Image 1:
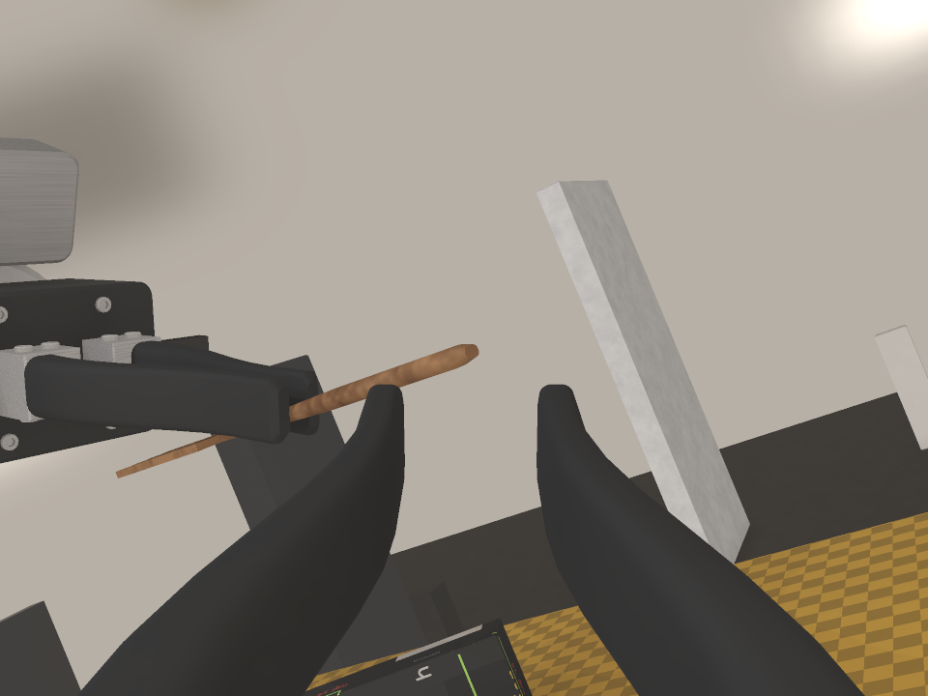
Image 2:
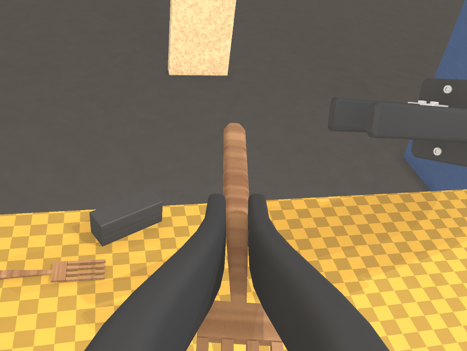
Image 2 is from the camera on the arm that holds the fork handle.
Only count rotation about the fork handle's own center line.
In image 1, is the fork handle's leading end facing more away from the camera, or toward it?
Toward
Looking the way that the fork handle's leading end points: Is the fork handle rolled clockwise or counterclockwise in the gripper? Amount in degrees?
6.8° clockwise
